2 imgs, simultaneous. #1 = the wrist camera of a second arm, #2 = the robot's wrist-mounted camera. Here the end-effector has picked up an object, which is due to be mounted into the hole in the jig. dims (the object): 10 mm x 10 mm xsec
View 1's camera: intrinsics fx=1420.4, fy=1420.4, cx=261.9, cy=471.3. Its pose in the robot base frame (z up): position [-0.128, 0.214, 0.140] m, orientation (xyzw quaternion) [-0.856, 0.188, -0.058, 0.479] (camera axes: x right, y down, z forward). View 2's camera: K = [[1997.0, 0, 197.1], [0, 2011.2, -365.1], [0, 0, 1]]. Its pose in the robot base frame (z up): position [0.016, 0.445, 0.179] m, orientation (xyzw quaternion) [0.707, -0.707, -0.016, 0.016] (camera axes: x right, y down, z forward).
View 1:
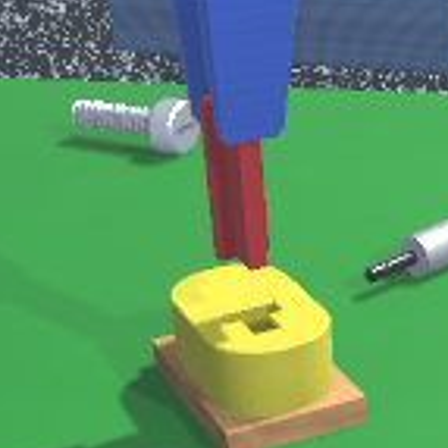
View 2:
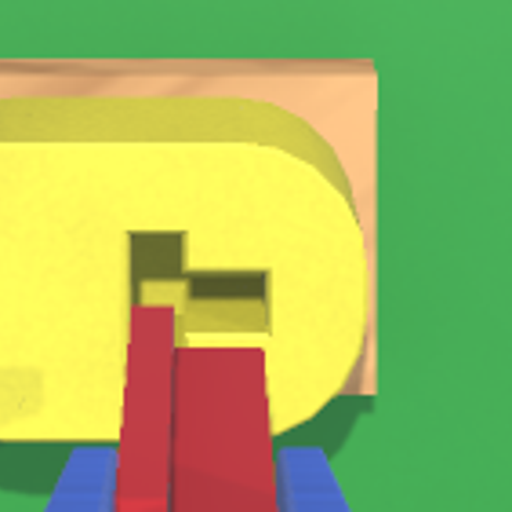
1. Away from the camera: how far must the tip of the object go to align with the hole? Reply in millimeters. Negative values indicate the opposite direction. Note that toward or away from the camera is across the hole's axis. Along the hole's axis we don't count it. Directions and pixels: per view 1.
0

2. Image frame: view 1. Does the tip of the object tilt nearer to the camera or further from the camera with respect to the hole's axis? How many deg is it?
0°
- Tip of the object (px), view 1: (248, 259)
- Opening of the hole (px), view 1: (255, 318)
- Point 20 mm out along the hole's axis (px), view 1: (246, 220)
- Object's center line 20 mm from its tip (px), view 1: (239, 156)
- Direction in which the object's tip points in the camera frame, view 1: [0.08, 0.84, 0.53]
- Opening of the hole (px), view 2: (197, 304)
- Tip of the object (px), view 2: (197, 370)
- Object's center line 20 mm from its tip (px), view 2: (197, 497)
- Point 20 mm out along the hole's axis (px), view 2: (197, 411)
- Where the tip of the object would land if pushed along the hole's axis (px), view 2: (197, 307)
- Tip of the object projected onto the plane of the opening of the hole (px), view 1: (254, 318)
